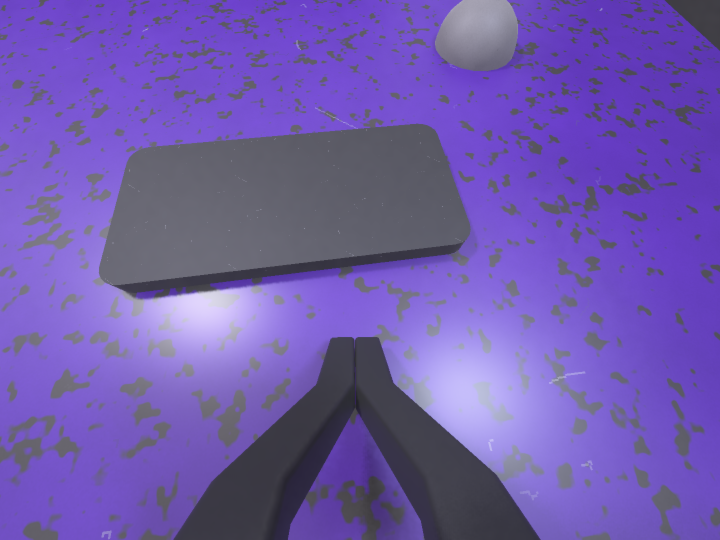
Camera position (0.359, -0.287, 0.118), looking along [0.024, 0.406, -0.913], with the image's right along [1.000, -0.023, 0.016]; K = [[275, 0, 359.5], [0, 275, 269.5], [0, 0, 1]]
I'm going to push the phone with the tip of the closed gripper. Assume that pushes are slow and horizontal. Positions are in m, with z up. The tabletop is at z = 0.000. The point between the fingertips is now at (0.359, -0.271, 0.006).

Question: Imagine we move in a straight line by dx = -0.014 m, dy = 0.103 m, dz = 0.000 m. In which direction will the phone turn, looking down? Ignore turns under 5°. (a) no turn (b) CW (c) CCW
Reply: c
